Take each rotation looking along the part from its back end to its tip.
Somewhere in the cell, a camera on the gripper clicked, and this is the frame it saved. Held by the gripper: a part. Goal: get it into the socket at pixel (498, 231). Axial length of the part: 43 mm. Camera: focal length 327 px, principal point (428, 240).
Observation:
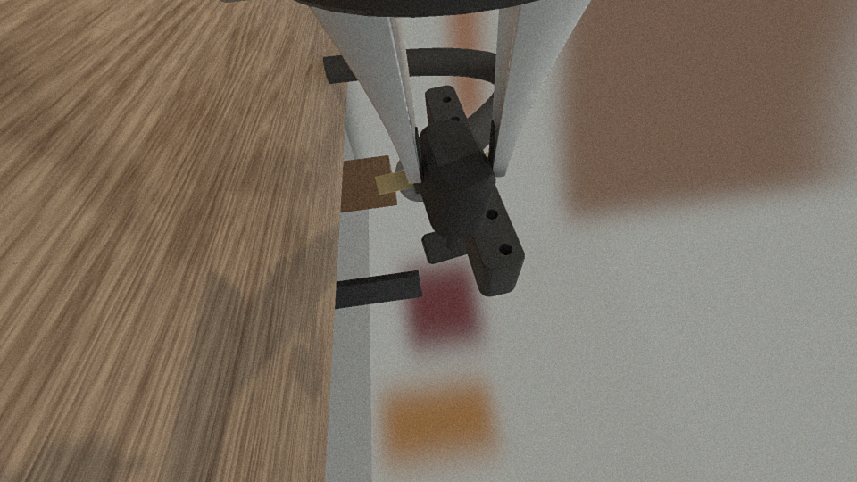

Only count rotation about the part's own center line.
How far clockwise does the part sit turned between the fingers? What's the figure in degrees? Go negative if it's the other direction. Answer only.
-14

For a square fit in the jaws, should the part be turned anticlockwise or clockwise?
Clockwise
